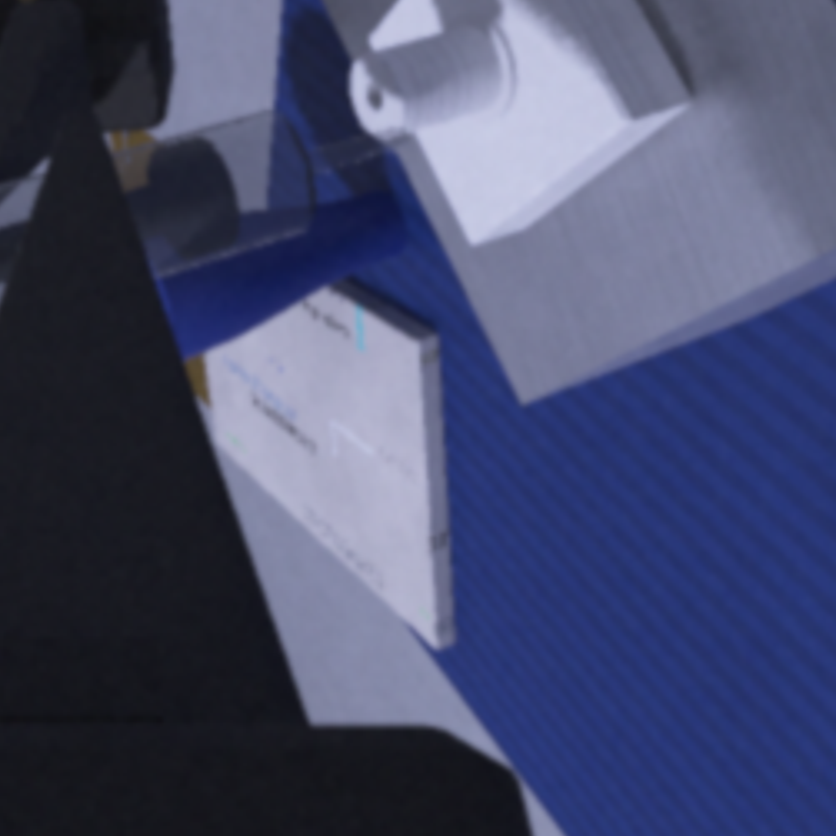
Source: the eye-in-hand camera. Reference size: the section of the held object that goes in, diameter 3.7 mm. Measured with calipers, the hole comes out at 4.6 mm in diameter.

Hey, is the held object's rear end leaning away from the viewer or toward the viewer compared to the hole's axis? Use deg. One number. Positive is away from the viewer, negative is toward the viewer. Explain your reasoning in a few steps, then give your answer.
If it were straight, the held object would be seen about 58° from end-on
It's seen about 58° from end-on
Its rear end leans 58 - 58 = 0°
=> 0
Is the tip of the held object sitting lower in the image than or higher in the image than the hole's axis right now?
lower
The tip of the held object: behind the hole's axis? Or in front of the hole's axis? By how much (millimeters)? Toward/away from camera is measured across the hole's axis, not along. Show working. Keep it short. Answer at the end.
Leading end at x=402, y=135, hole at x=374, y=96
Gap along the axis ≈ 2.1 mm
Pushed straight in, it lands at x=415, y=131
Its miss has a component of 29.6 px toward the viewer
Scale that way ≈ 3.64 px/mm
Offset = 29.6 / 3.64 = 8.1 mm
=> in front, 8.1 mm
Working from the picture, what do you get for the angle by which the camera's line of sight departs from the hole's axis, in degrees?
59 degrees
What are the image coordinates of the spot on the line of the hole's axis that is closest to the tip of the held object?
x=362, y=100
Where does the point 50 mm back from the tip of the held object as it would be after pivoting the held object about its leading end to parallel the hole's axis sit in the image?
x=91, y=228
